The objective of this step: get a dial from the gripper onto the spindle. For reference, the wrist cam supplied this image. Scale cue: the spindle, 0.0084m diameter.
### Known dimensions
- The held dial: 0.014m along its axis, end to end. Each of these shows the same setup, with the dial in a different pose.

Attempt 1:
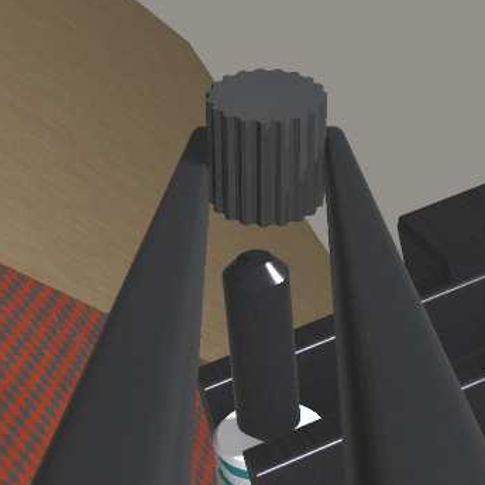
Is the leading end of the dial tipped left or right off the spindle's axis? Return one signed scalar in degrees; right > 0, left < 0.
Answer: -4

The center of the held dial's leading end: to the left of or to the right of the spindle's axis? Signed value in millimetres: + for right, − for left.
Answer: 2.1
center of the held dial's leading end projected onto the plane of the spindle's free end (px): (271, 252)

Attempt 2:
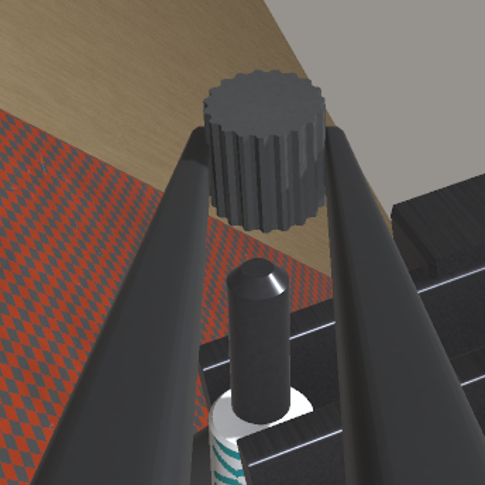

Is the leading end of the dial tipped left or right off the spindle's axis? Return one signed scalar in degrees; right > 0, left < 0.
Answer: 1

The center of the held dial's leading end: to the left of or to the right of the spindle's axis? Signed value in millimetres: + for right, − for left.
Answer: 1.6
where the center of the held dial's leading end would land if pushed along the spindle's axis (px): (270, 295)

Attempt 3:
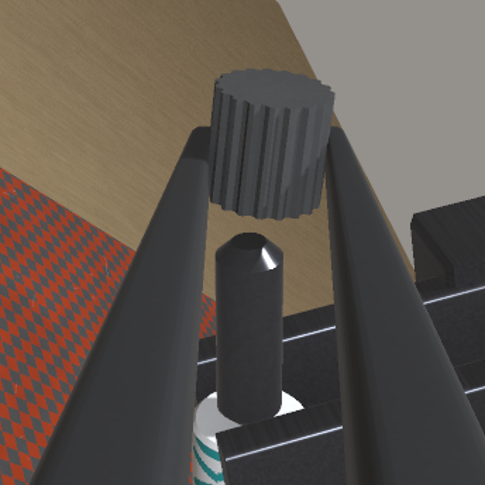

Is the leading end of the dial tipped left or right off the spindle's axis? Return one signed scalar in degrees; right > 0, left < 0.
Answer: -6

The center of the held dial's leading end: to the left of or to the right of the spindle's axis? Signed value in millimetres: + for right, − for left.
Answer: 1.6
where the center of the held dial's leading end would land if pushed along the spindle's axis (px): (262, 233)

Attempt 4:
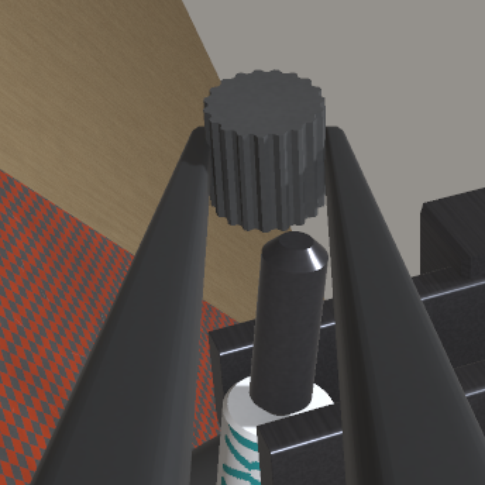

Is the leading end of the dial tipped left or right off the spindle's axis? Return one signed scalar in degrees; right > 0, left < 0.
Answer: 6

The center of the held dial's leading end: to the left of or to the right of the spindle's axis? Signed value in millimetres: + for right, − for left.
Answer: -3.9
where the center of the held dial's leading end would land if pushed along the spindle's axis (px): (264, 234)

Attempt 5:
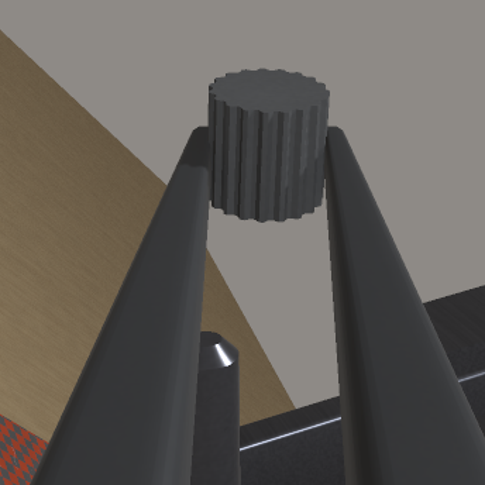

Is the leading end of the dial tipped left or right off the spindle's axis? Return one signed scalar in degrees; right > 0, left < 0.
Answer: -2

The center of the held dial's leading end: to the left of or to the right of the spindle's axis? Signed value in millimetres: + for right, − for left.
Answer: 7.4
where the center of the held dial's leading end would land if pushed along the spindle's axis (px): (264, 316)

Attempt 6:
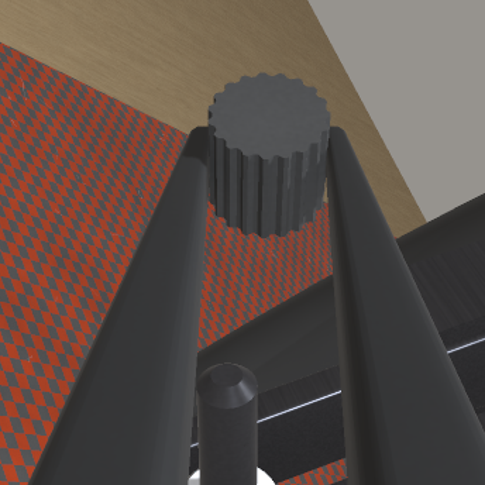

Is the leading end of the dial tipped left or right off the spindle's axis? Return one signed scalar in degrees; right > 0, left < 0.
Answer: -1

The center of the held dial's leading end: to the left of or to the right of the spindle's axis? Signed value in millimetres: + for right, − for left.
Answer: 5.1
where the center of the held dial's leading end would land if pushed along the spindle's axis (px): (264, 367)

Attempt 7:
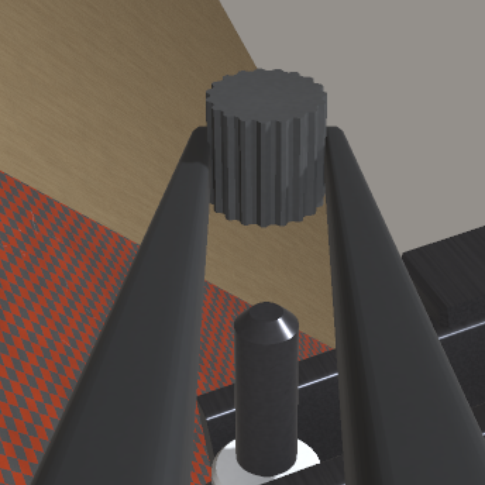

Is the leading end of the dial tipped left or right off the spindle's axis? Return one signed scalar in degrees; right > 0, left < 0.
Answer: 0

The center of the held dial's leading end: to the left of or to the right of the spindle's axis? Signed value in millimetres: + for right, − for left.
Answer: 0.0
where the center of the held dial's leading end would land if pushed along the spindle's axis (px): (266, 311)
